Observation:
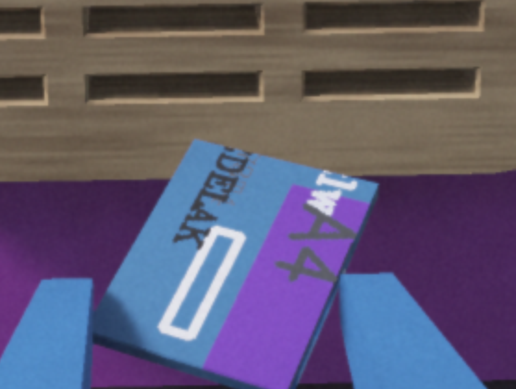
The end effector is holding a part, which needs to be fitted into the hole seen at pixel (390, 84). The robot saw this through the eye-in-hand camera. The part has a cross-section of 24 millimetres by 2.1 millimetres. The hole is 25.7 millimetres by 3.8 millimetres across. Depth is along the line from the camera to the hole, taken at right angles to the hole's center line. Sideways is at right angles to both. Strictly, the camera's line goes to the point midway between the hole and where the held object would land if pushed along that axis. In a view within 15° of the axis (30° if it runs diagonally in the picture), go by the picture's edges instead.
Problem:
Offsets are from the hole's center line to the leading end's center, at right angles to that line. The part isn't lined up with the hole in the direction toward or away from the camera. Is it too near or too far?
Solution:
Too near
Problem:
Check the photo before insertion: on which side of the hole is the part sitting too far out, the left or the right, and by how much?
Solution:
The left, 17.3 mm
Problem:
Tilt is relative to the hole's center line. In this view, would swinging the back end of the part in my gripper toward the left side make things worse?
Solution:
Yes
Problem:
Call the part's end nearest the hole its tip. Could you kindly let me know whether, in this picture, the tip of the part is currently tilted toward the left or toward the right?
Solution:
The tip is tilted toward the right.
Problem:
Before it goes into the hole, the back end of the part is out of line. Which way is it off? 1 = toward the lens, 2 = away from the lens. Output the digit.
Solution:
2
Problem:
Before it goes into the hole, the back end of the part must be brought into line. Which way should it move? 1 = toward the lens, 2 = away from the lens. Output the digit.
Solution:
1
